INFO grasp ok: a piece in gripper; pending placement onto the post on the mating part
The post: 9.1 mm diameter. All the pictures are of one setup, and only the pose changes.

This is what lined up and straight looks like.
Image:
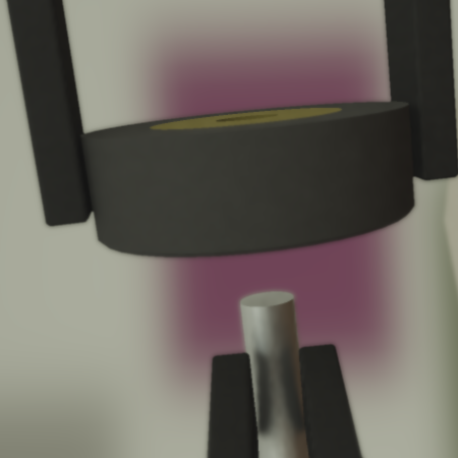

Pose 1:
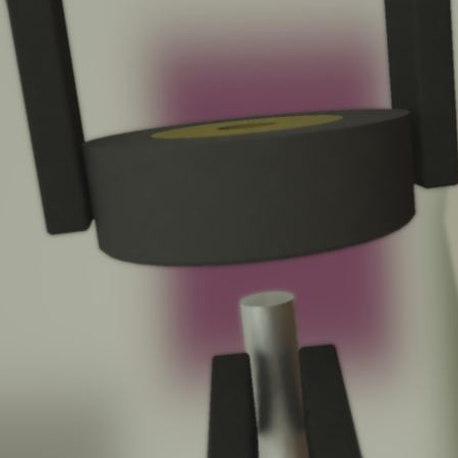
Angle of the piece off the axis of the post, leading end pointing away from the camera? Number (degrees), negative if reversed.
0

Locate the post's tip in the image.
[266, 298]

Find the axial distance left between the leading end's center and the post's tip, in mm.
12.0

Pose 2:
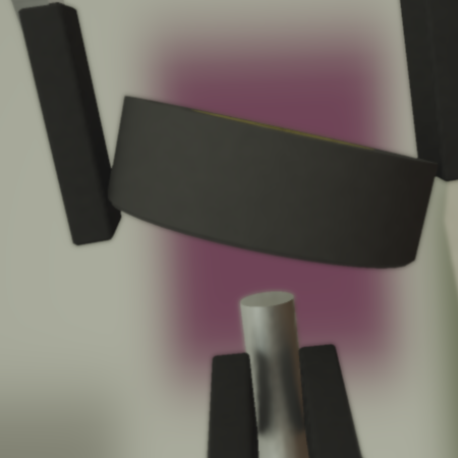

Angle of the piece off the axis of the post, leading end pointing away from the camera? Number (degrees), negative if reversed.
-3

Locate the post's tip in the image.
[266, 298]

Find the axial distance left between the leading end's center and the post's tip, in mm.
11.5

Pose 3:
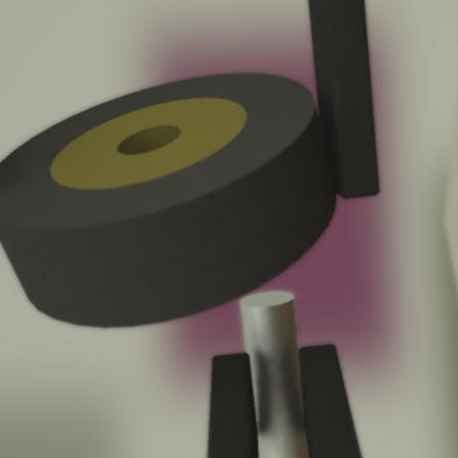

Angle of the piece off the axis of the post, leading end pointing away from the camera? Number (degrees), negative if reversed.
17

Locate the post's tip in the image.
[266, 298]

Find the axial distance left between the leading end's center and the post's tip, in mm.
12.7

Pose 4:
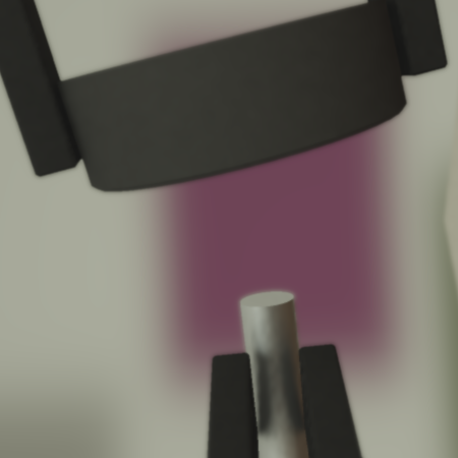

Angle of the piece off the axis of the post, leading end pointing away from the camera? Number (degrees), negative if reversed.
2

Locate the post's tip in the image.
[266, 298]

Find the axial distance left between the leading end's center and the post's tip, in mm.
25.5

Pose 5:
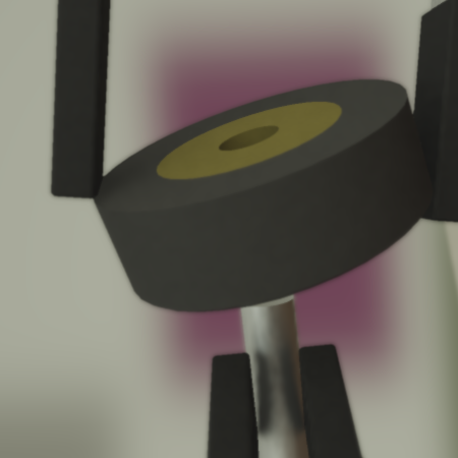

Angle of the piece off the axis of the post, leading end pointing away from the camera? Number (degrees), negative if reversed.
10

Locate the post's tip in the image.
[266, 298]

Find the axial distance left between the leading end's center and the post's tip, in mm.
10.9

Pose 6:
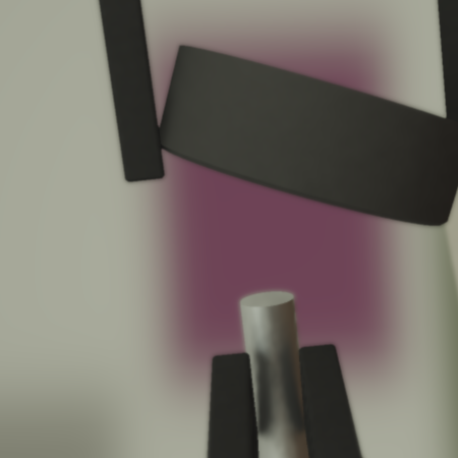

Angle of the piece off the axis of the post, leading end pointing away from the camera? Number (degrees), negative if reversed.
-3

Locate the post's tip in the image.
[266, 298]

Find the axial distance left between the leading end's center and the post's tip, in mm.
17.3

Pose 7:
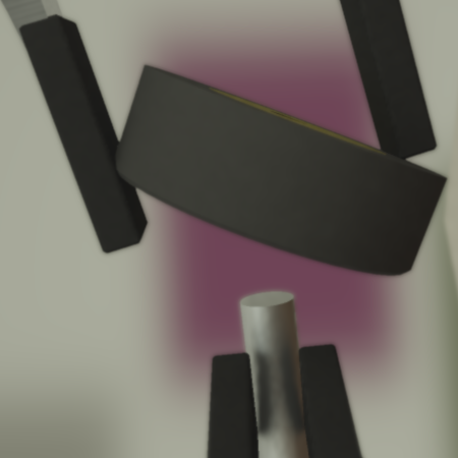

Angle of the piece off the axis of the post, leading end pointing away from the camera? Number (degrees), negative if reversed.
-1

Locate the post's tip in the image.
[266, 298]

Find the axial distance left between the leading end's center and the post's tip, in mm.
13.4
